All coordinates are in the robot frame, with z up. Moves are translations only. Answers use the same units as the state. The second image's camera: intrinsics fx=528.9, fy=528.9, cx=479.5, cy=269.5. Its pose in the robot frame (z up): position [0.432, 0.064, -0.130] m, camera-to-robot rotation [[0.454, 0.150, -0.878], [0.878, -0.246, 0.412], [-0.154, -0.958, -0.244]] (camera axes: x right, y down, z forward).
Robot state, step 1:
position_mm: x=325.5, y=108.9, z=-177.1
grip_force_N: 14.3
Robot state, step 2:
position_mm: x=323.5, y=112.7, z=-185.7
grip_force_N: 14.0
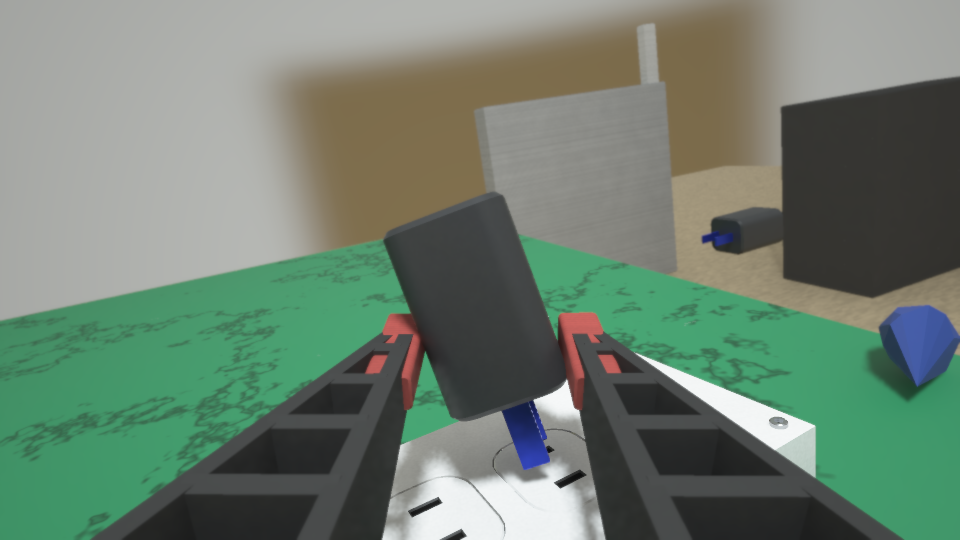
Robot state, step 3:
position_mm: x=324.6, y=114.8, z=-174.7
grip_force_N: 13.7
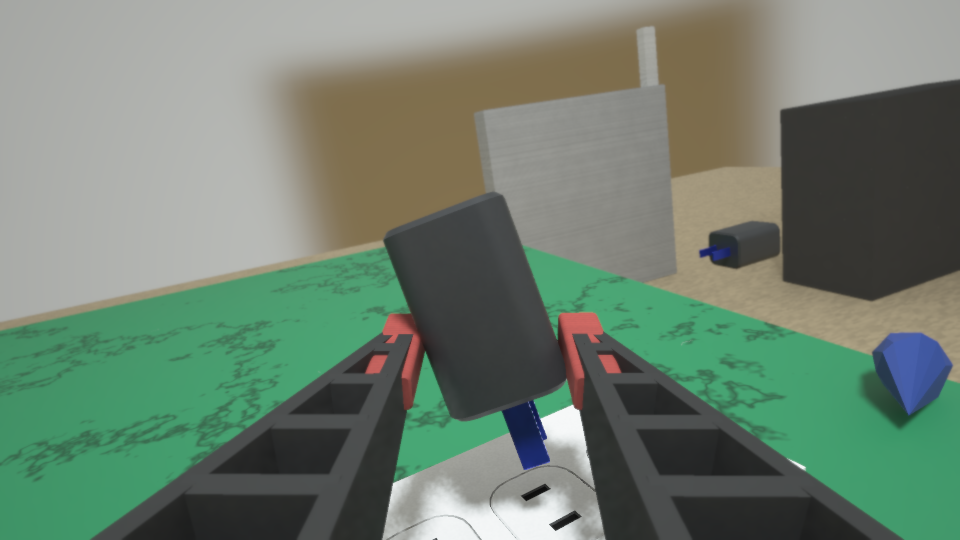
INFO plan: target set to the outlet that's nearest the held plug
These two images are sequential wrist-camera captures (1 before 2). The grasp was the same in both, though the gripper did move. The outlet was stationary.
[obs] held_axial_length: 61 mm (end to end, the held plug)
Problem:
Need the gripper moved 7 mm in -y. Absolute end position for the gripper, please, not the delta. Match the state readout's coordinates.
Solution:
x=324.6, y=107.8, z=-174.7
